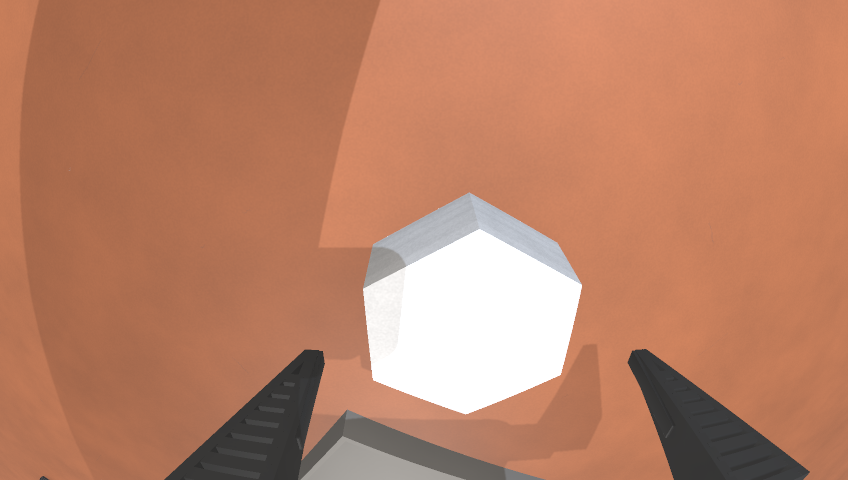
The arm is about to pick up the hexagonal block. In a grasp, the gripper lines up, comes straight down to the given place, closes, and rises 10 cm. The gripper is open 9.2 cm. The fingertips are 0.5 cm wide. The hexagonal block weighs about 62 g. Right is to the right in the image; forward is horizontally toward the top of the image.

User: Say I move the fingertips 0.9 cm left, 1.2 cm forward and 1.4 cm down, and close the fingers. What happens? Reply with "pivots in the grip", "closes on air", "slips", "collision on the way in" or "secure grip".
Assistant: secure grip

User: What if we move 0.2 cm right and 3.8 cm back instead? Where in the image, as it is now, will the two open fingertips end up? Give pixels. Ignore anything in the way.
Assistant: (346, 436) and (603, 430)

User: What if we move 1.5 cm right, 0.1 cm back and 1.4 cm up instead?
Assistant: (372, 398) and (686, 384)
